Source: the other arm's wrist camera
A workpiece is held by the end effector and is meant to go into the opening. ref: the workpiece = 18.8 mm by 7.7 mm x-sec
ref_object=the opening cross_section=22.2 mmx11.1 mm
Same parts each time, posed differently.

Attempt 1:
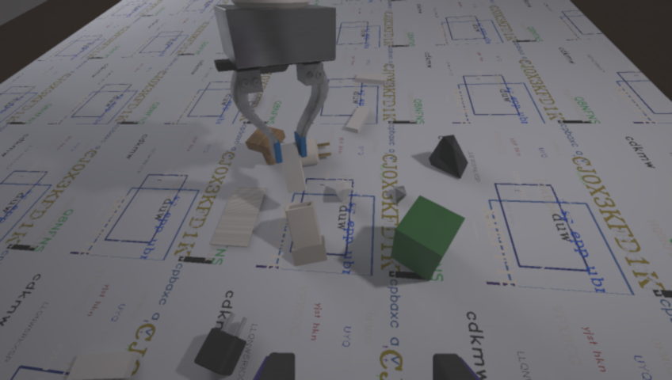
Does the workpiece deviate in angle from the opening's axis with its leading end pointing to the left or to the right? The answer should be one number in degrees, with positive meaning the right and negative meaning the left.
0.0
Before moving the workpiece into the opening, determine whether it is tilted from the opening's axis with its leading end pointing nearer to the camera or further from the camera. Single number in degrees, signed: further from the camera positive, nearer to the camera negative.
0.0
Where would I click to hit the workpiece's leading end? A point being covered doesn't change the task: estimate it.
[297, 190]
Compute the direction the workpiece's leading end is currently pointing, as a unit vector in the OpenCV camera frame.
[0.17, 0.94, 0.29]

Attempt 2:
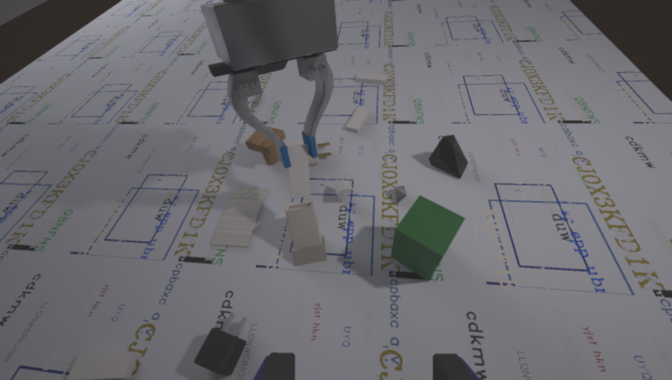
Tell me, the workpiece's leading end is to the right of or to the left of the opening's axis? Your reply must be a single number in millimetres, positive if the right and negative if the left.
2.2
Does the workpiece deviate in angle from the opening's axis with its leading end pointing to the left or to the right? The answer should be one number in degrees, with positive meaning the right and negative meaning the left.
-8.4
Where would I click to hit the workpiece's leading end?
[300, 196]
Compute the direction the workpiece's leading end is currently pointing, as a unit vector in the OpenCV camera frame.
[0.02, 0.96, 0.27]

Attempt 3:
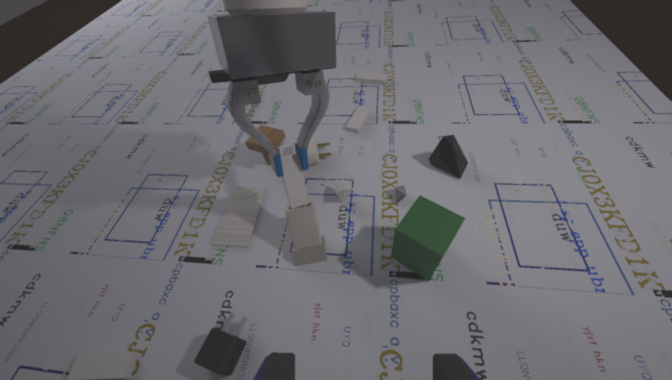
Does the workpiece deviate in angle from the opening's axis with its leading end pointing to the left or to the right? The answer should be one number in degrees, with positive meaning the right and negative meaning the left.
1.1
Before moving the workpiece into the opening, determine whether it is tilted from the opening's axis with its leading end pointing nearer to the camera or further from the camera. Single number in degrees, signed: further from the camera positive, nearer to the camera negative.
-2.5
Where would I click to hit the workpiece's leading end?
[299, 205]
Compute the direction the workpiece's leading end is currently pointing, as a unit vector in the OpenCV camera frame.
[0.19, 0.95, 0.25]

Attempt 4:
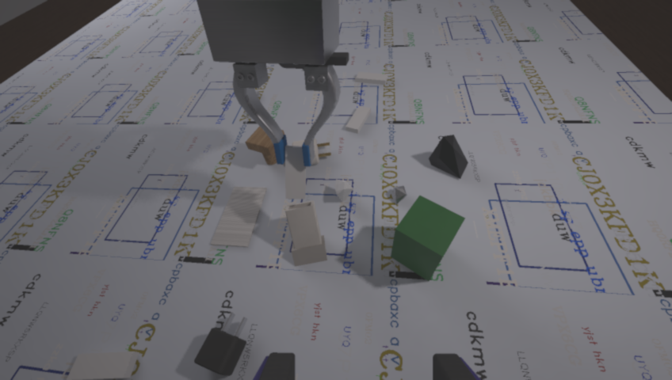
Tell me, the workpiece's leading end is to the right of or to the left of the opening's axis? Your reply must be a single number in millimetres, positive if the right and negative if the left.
-2.3
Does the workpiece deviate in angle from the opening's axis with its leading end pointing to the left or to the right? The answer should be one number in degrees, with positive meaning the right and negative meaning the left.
-12.2
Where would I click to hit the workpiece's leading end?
[295, 197]
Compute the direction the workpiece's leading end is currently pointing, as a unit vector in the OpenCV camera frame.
[-0.05, 0.96, 0.29]

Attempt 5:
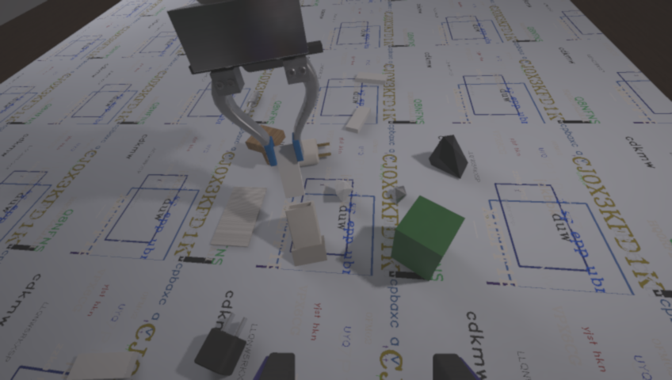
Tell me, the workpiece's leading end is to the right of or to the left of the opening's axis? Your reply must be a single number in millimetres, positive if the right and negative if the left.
-1.9
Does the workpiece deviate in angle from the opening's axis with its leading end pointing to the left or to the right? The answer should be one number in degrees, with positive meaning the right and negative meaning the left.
0.0
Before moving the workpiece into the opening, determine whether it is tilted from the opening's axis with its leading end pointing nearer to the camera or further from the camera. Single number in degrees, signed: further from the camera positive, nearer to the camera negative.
0.0
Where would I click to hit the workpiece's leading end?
[295, 195]
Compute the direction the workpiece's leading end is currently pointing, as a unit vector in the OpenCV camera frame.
[0.17, 0.94, 0.29]

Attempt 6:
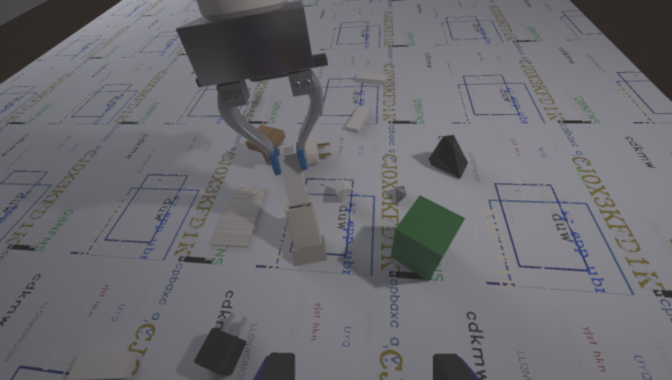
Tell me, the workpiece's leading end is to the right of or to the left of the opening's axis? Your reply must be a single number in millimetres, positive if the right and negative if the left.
0.0
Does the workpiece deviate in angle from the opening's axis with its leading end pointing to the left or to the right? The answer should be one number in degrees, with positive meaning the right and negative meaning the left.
0.0
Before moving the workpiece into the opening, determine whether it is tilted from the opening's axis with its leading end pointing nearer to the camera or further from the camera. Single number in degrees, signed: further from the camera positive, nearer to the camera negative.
0.0
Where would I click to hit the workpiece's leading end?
[299, 203]
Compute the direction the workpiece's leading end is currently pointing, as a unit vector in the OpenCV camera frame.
[0.17, 0.94, 0.29]

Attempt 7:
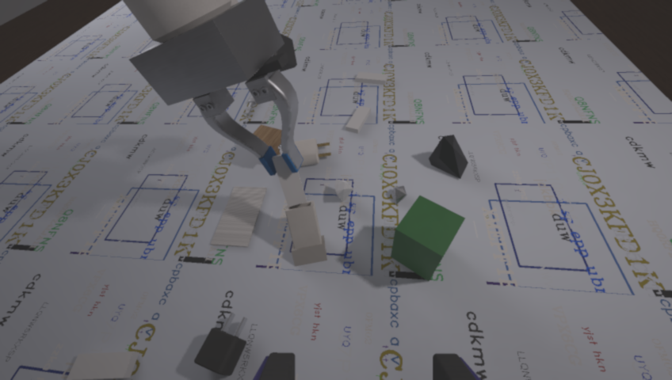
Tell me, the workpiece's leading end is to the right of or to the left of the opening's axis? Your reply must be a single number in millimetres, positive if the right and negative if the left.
-1.7
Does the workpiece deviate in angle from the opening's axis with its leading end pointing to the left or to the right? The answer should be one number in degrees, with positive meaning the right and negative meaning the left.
4.5
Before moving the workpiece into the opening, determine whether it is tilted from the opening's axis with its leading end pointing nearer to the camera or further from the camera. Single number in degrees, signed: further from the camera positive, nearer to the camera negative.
2.8
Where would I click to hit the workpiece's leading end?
[297, 203]
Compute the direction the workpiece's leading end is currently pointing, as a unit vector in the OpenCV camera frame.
[0.23, 0.91, 0.35]

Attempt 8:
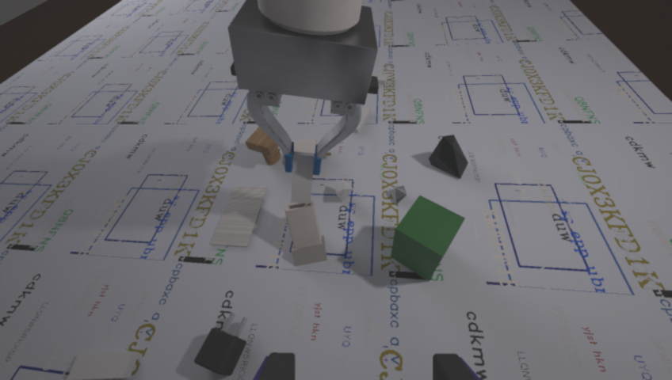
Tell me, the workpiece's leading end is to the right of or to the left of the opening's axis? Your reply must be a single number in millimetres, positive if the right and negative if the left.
1.9
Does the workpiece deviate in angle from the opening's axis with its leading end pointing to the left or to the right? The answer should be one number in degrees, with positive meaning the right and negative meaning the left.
-13.8
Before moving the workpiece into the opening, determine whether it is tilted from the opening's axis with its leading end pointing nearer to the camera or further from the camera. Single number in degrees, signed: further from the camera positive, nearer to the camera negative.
15.7
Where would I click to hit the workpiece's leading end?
[300, 201]
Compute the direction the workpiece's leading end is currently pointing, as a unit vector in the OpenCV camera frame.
[-0.13, 0.87, 0.48]
